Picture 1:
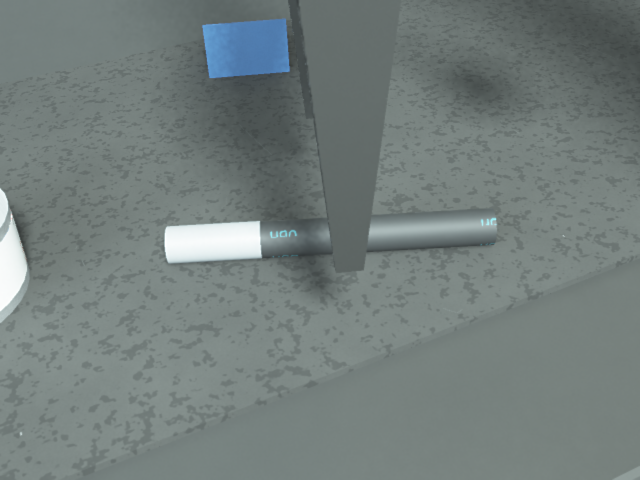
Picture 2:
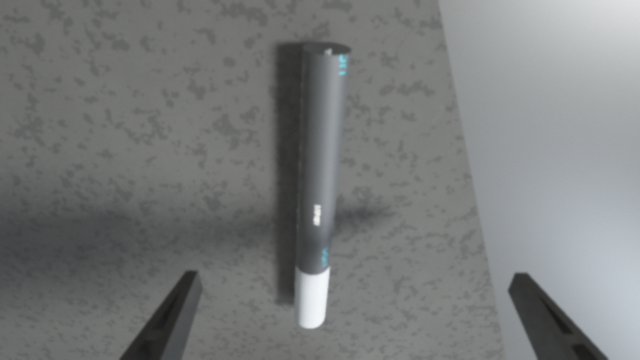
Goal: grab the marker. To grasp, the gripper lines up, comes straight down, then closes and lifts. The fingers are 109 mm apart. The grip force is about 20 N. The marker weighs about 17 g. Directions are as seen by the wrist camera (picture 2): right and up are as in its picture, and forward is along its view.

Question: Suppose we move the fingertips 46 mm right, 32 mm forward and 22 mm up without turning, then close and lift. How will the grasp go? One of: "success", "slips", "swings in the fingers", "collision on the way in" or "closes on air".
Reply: collision on the way in

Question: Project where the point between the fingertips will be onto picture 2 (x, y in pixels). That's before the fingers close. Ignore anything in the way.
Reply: [452, 210]

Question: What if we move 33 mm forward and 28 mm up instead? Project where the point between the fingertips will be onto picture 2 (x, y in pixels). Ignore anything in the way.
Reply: [347, 197]

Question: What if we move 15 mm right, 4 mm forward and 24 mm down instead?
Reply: [395, 344]

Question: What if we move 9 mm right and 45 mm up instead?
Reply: [381, 153]

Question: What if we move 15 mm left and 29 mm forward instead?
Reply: [314, 262]
